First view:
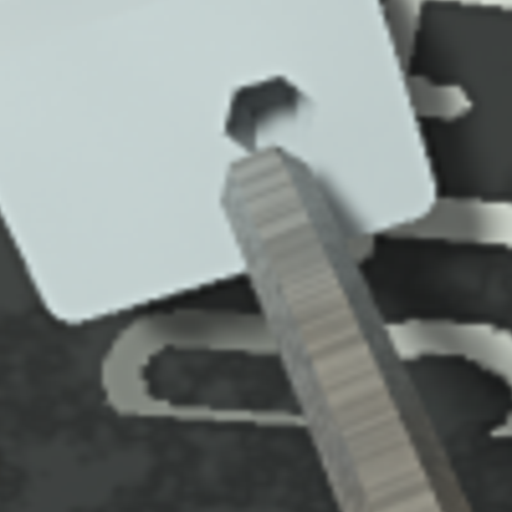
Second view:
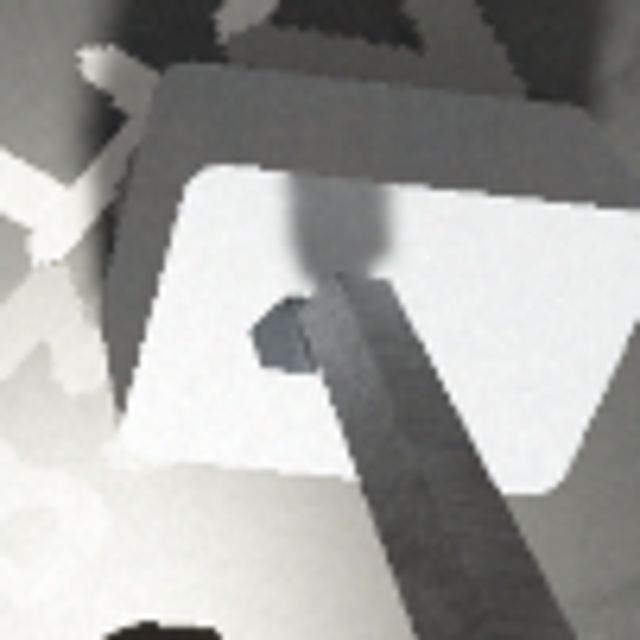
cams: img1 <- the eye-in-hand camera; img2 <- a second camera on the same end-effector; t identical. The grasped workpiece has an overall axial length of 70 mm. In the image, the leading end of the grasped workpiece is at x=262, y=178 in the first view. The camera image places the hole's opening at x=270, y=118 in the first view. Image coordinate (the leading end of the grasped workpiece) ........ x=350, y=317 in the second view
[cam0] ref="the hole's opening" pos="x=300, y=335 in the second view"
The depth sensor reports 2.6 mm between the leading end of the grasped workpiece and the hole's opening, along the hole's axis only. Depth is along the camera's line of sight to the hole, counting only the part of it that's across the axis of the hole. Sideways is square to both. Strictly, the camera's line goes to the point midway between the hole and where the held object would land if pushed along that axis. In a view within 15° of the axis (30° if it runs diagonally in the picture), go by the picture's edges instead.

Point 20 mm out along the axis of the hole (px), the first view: x=295, y=245
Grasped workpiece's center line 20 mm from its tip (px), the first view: x=336, y=347
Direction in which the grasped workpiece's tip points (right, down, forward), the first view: [-0.19, -0.67, 0.72]
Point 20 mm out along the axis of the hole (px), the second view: x=364, y=516
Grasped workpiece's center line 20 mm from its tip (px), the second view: x=403, y=437
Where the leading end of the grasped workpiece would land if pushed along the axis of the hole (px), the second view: x=342, y=297
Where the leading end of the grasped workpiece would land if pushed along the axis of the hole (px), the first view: x=259, y=163
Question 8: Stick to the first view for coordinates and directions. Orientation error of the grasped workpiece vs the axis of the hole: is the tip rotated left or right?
Left
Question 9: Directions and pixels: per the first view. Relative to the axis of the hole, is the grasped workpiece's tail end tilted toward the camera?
No
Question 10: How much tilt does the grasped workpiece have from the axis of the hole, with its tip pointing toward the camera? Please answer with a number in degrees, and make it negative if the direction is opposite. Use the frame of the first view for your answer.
+11
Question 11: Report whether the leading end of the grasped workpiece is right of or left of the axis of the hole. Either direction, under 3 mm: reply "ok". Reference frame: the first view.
ok
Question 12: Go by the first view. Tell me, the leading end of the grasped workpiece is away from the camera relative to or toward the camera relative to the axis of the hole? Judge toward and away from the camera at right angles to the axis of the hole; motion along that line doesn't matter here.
Away
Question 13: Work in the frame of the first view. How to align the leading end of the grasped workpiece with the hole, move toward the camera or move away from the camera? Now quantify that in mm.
4.0 mm toward
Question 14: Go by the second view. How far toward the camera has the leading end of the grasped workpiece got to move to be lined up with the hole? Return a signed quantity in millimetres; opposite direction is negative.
-2.1
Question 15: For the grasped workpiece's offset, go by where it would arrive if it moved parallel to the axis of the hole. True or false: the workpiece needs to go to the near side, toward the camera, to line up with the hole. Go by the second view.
False
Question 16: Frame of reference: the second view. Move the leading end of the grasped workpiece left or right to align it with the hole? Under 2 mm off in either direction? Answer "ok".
Left
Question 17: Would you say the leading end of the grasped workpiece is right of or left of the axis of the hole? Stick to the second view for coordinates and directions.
Right
